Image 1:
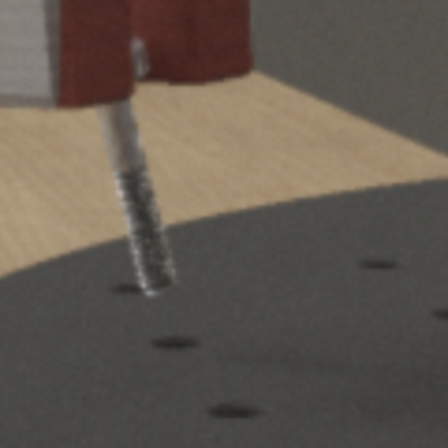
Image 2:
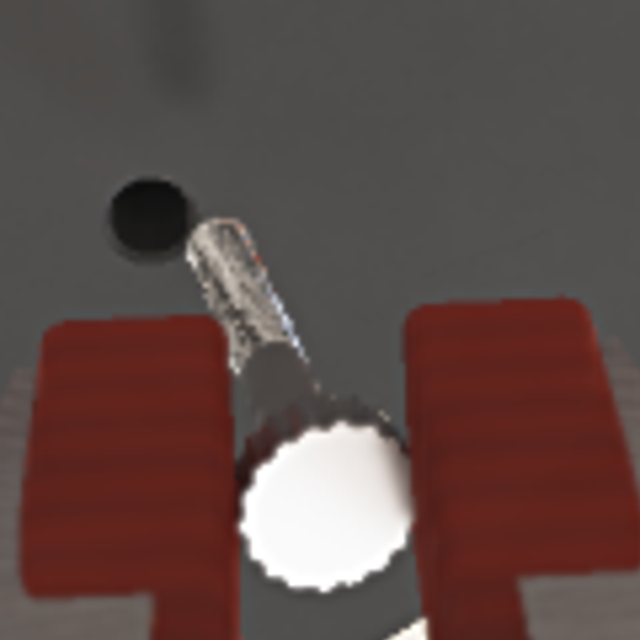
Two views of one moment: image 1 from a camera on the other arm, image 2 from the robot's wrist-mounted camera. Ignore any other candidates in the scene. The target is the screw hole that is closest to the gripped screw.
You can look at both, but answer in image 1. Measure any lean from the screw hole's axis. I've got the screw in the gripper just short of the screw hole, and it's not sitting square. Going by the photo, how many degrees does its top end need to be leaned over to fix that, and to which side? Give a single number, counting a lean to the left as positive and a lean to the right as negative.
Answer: -10°

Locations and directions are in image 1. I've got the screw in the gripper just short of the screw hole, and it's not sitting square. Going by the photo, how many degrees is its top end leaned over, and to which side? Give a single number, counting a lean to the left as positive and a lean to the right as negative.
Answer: 10°

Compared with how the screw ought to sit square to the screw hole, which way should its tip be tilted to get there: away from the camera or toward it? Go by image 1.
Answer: Toward it

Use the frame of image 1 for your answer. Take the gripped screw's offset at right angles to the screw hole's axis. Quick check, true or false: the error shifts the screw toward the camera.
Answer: True

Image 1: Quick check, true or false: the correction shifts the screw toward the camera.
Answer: False
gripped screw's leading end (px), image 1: (160, 287)
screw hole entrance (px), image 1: (180, 341)
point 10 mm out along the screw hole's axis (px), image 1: (172, 221)
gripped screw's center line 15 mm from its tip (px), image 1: (115, 114)
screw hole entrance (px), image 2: (149, 219)
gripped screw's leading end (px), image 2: (218, 244)
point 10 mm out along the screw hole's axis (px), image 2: (143, 327)
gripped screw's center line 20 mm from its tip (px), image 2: (331, 505)
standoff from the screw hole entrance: 5 mm
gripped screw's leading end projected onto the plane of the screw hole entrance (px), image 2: (218, 190)
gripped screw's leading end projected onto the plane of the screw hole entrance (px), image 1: (165, 352)
